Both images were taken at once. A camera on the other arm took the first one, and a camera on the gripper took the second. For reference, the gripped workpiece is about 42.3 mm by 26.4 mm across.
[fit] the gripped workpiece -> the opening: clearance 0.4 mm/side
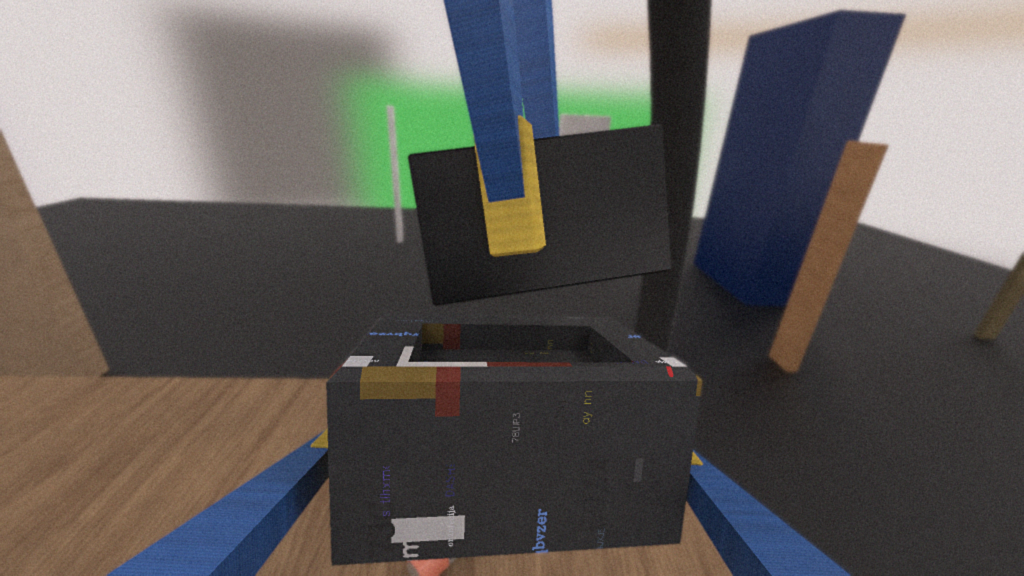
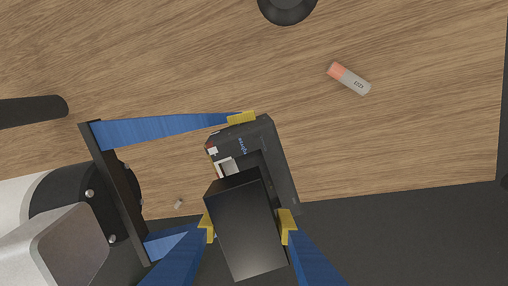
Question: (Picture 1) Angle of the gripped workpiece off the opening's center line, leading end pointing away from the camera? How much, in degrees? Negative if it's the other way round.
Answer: 1.3
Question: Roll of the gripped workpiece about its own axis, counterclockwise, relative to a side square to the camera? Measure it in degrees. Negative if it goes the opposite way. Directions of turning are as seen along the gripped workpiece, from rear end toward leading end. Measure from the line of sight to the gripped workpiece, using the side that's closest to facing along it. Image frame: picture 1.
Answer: 9.1
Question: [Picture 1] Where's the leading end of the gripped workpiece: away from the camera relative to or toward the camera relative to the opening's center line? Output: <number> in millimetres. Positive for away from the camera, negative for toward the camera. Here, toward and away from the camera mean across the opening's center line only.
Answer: -3
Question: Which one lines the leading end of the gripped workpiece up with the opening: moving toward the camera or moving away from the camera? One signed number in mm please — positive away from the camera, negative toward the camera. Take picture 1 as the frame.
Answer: 3
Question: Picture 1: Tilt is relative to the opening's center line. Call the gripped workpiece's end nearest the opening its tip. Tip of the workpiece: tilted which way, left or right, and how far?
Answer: 10.3° to the right
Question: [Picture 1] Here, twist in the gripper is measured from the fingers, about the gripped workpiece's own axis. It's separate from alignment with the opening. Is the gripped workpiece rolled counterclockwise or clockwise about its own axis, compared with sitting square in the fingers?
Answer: counterclockwise
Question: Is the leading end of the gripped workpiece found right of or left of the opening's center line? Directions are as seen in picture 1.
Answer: right
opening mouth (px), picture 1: (515, 340)
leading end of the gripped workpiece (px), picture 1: (541, 278)
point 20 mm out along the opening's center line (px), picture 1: (520, 250)
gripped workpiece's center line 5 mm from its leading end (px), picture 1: (538, 254)
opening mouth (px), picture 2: (251, 186)
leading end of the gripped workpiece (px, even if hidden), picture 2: (248, 207)
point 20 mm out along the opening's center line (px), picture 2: (253, 204)
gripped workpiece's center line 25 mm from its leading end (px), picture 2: (247, 232)
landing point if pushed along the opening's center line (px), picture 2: (247, 193)
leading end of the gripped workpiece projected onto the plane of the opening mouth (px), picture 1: (537, 346)
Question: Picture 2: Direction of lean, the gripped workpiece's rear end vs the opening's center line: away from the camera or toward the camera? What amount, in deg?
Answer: toward, 10.1 degrees
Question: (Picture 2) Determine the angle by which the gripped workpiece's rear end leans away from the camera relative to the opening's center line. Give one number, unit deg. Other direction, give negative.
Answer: -10.1
